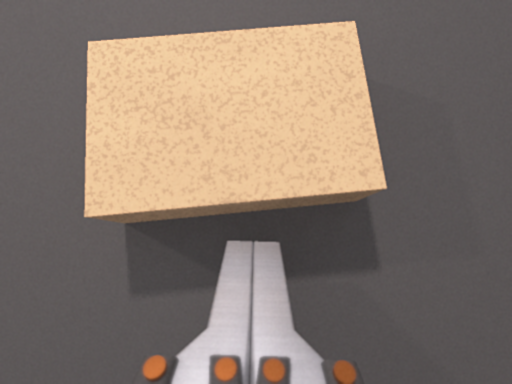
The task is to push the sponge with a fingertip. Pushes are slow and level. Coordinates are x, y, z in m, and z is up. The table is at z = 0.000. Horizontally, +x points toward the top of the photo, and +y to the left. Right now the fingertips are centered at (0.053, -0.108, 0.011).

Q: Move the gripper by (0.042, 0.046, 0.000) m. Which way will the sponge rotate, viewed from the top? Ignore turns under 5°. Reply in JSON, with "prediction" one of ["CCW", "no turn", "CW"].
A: {"prediction": "CW"}
